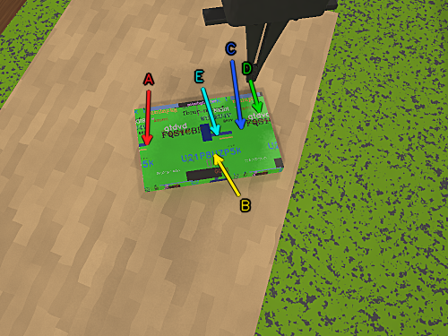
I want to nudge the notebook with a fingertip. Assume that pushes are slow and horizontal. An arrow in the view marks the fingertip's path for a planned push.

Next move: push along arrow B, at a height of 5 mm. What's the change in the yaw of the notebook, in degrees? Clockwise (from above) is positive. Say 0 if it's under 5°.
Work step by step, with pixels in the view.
The push goes from (238, 195) to (215, 155).
In the view, it goes mostly up.
The center of mass is at (206, 139).
The push's line passes through the center of mass.
Pushing up, through the center of mass, slides it with almost no turn.
Answer: 0
